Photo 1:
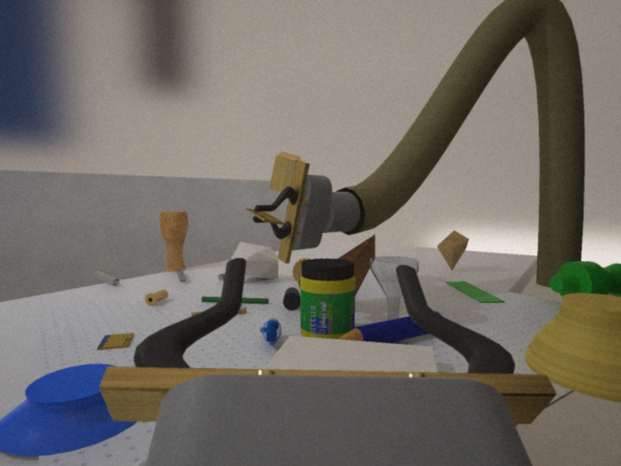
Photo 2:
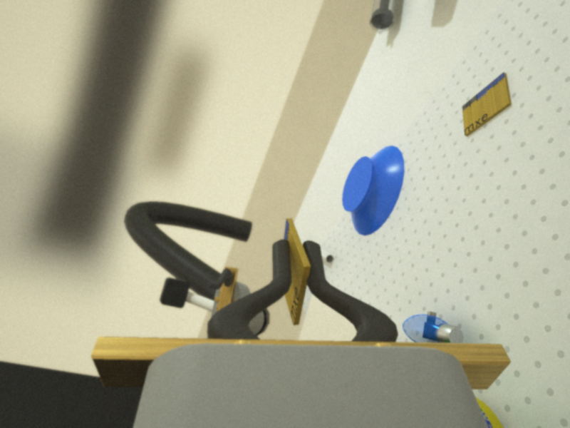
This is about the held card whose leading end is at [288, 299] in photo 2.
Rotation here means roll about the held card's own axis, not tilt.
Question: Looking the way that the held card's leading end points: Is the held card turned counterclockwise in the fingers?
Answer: yes

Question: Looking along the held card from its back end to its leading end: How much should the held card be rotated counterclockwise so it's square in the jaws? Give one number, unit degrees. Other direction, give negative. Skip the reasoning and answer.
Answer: -11.5

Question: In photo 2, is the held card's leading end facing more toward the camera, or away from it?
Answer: away
